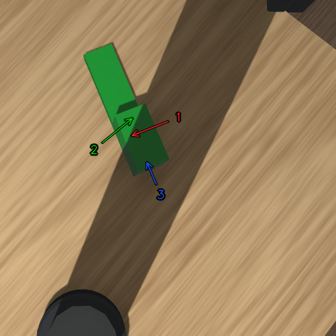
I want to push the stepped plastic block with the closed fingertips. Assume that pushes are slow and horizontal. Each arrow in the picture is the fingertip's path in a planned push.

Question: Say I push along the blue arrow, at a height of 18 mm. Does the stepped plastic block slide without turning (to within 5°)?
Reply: Yes
